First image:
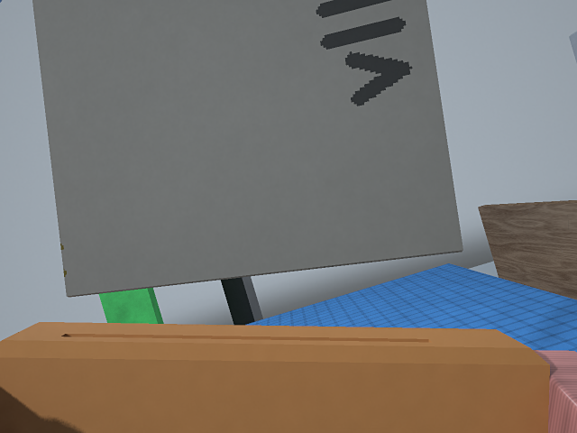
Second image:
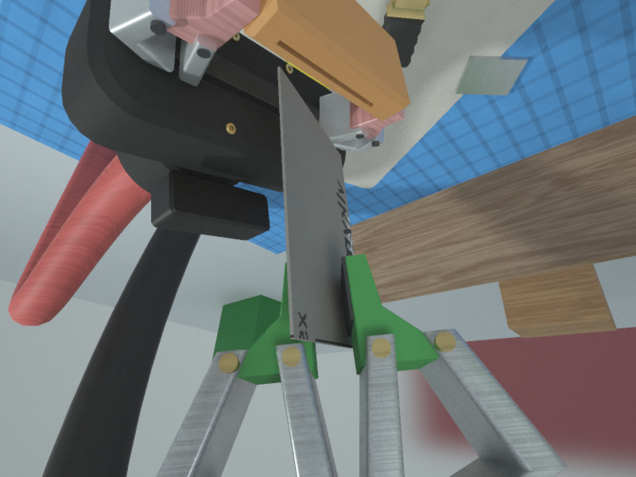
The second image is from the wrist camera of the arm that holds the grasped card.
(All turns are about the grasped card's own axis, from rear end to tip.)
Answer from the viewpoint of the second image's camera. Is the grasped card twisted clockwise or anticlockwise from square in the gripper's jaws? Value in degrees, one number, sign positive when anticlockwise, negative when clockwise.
+23

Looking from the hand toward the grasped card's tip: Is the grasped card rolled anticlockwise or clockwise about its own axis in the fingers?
Anticlockwise
